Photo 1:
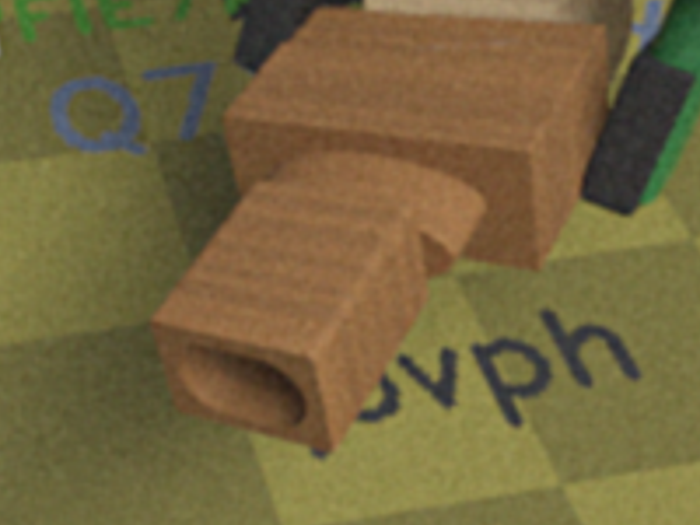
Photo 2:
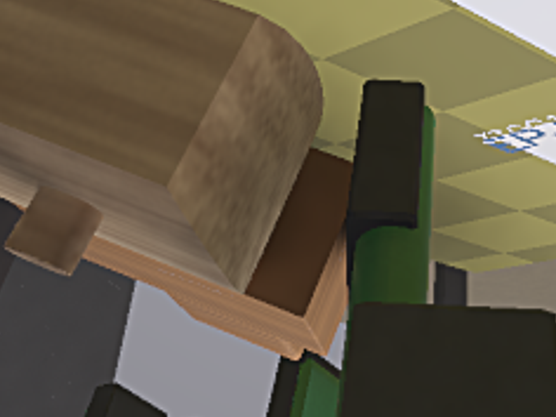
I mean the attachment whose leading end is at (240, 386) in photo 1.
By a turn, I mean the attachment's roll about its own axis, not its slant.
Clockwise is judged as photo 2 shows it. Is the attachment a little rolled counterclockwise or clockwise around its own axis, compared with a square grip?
clockwise

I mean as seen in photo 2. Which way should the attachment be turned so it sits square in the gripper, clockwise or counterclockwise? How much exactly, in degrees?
18° counterclockwise

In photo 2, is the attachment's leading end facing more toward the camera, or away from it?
away

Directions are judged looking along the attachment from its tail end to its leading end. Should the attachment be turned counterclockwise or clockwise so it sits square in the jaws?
counterclockwise

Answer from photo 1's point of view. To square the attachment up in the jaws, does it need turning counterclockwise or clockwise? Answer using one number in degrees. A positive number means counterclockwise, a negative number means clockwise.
-18
